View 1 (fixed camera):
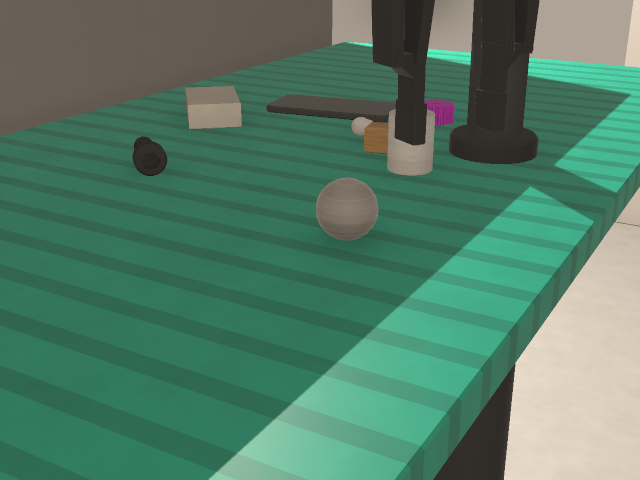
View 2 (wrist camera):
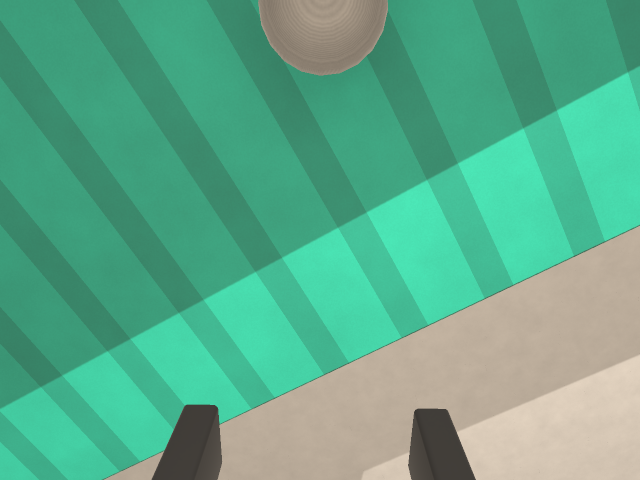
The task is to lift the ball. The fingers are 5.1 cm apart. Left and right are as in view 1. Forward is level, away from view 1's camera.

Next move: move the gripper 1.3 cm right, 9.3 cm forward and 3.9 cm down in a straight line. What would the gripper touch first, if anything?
Nothing
